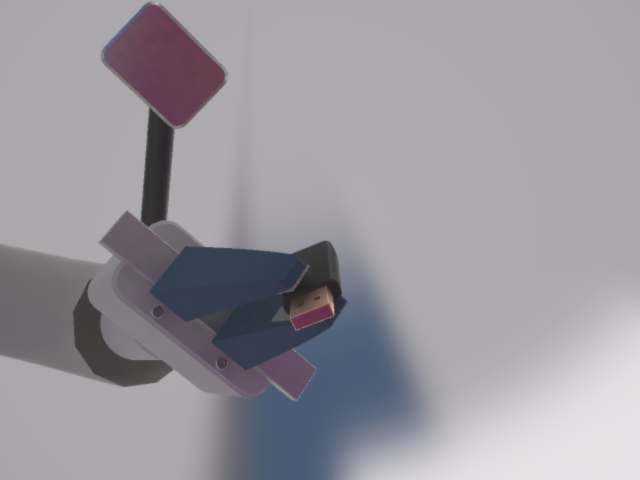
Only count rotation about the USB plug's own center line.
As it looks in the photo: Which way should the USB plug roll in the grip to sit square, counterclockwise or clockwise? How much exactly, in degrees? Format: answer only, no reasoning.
Counterclockwise, 23 degrees
